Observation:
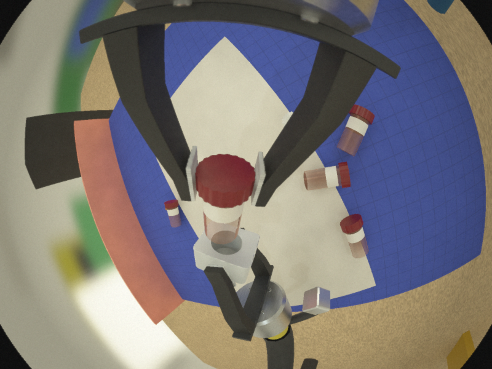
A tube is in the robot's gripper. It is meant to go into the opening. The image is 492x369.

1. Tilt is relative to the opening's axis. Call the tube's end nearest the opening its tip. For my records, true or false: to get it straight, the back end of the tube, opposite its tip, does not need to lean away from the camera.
False

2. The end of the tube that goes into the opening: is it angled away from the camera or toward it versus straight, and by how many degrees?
Away from the camera, 11°

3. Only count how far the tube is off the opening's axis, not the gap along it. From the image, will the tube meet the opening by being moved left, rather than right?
No

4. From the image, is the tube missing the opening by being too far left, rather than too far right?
Yes

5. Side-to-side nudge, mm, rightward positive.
5 mm
